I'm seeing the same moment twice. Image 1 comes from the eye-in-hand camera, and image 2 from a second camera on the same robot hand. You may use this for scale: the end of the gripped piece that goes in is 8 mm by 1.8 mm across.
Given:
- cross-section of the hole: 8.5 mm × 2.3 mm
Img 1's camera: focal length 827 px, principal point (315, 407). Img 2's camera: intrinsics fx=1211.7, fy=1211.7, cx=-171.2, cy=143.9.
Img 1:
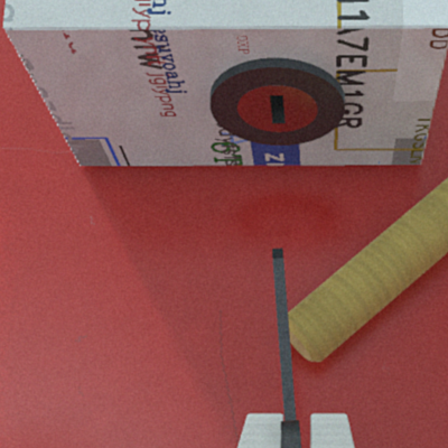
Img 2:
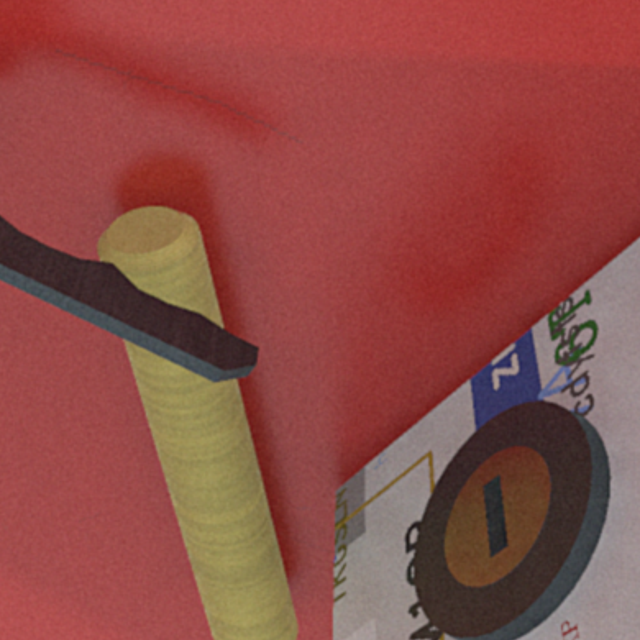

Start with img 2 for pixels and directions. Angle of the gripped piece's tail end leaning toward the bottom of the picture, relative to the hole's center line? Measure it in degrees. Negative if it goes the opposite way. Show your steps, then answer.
Tip at (253, 362)
20 mm back along its center line: (59, 270)
If it were straight, that would be at (66, 261)
The difference has a component of 10.3 px toward the bottom of the picture
At about 10.39 px/mm, that's 10.3 / 10.39 = 1.0 mm
Its tail end leans asin(1.0 / 20) = 3° that way, so its tip points toward the top of the picture
So: 3

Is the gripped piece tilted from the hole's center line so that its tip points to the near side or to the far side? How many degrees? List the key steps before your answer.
If it were straight, the gripped piece would be seen about 71° from end-on
It's seen about 75° from end-on
Its tail end leans 75 - 71 = 4° to the far side, so its tip points to the near side
So: Near side, 4°

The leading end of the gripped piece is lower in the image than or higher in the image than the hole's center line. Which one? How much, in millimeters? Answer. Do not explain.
Higher, 1.9 mm

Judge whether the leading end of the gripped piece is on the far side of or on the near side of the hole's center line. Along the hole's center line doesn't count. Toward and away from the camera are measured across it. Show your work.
Img 2: tip at (253, 362), hole at (495, 515)
Img 1: tip at (277, 250), hole at (277, 109)
Let g be the gap along the axis, d the offset away from img 2's camera, and s the offset downward in img 2
s ≈ -1.9 mm
In img 2 it looks 23.0 mm out along the axis: 0.87 g + 0.5 d = 23.0
In img 1 it looks 0.3 mm across the axis (right is positive): 0.69 d + 0.73 s = 0.3
Solving: g = 25.0 mm, d = 2.4 mm
So: Far side
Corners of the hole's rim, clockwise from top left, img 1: (269, 95), (283, 95), (285, 123), (272, 123)
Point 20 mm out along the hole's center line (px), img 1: (276, 215)
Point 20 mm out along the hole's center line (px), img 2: (300, 410)
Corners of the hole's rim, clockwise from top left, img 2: (483, 486), (500, 473), (508, 546), (490, 558)
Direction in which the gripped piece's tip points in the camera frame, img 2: [0.90, 0.42, -0.11]
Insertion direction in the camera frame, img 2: [0.88, 0.47, -0.04]
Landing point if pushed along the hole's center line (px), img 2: (491, 489)
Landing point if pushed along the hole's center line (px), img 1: (279, 119)
